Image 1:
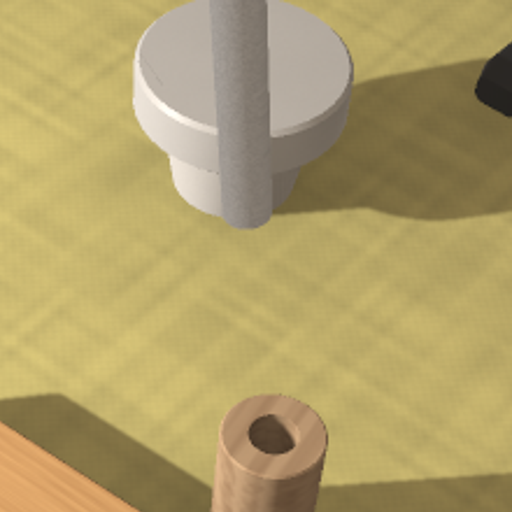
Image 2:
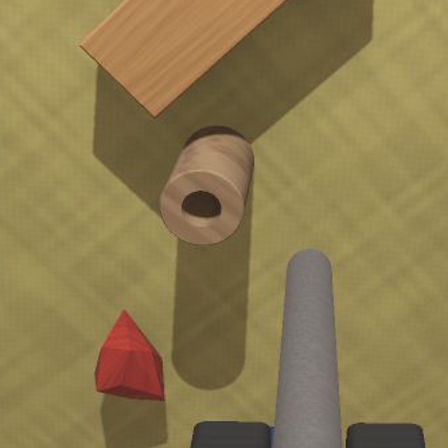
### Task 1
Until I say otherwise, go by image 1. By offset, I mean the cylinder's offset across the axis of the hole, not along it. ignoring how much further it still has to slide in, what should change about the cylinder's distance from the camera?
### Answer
make it closer

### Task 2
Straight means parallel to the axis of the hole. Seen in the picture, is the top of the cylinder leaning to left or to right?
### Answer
left

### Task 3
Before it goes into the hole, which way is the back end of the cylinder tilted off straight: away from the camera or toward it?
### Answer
The back end is tilted 2° toward the camera.

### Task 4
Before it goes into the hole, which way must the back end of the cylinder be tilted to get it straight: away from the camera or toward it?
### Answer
The back end must be tilted 2° away from the camera.

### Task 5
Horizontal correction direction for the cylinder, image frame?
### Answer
right
